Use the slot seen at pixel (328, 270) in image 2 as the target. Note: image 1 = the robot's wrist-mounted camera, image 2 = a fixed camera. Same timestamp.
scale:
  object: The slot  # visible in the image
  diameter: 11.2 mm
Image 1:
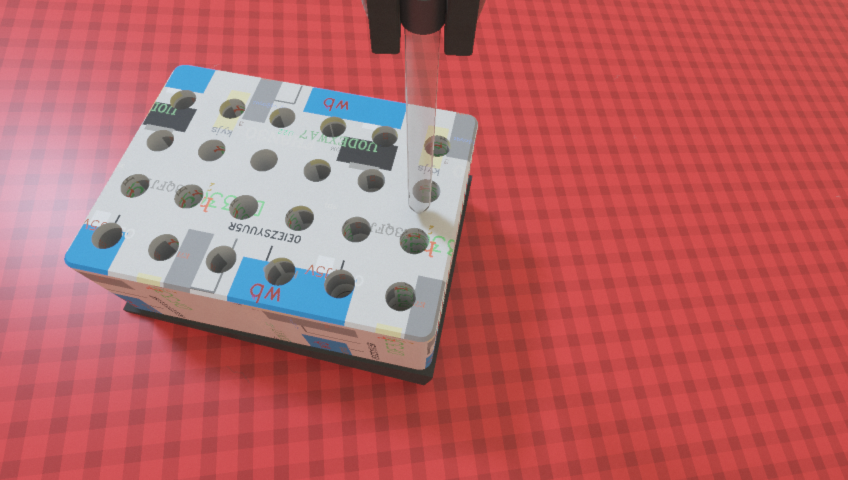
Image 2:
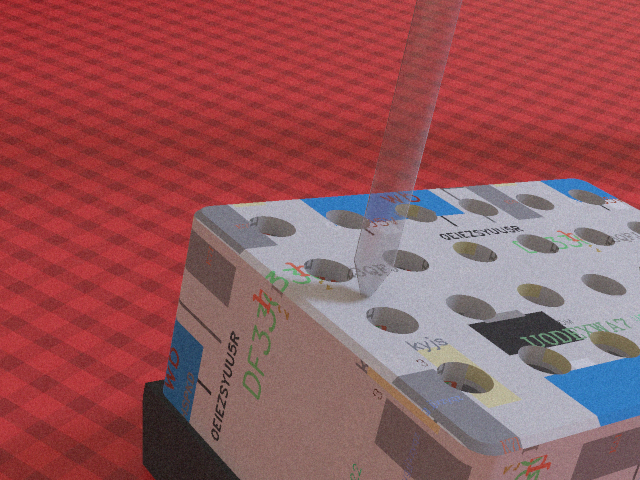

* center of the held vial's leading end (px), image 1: x=419, y=212
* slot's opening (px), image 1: x=414, y=240
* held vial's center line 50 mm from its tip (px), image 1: x=420, y=129
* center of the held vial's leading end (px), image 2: x=365, y=295
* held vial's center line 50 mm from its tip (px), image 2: x=422, y=69
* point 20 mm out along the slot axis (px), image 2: x=348, y=186
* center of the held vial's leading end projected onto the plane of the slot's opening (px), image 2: x=365, y=296
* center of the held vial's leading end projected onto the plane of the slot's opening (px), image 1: x=419, y=212
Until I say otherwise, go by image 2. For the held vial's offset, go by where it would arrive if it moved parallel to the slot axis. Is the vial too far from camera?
No
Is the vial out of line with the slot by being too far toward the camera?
Yes
